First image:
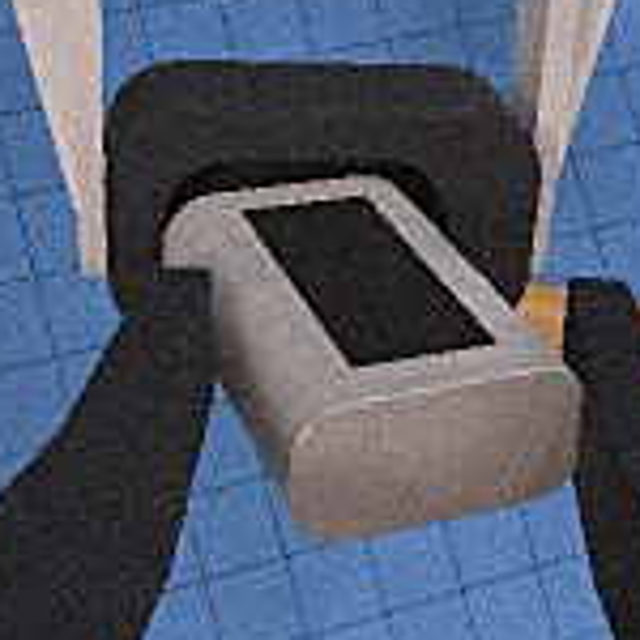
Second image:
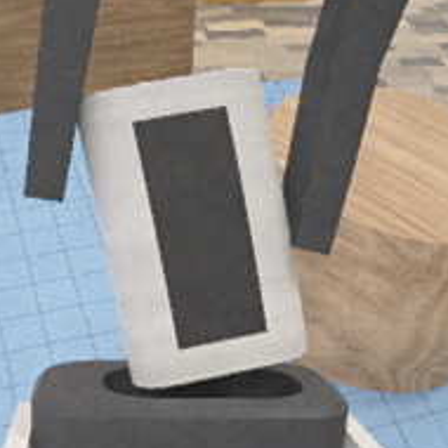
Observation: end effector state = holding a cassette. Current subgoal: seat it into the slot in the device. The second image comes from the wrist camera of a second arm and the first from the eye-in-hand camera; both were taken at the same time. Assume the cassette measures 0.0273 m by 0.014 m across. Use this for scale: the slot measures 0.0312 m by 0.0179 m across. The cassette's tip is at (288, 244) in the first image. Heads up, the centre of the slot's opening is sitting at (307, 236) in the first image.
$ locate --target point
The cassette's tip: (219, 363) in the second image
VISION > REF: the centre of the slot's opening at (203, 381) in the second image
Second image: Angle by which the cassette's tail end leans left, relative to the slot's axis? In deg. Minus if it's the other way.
+12

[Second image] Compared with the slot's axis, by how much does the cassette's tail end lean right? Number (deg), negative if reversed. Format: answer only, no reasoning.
-12

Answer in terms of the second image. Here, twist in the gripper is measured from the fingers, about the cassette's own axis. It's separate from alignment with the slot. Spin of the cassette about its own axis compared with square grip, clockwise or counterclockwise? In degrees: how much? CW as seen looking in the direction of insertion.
clockwise, 1 degree

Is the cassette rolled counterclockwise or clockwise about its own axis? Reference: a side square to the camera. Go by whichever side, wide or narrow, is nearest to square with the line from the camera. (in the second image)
counterclockwise

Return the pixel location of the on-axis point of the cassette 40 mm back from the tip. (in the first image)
(433, 439)

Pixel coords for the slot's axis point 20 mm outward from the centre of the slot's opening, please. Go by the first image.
(330, 319)

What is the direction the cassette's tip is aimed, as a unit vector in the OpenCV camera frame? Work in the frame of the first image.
[-0.38, -0.49, 0.78]

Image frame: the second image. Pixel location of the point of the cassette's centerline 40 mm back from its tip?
(169, 103)

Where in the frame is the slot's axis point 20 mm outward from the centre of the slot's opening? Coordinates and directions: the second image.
(207, 252)

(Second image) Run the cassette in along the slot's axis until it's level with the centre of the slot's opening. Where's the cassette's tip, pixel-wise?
(218, 382)

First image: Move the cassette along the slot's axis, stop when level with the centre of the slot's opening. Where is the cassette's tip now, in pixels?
(286, 233)
